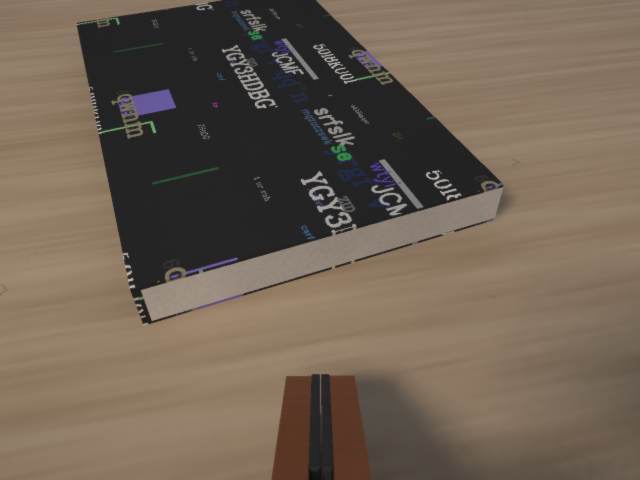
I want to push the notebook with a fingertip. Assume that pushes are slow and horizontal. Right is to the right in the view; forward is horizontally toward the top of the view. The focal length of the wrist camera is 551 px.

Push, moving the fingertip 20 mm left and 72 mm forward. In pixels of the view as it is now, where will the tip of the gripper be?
(249, 179)

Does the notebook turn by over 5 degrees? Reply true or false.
false
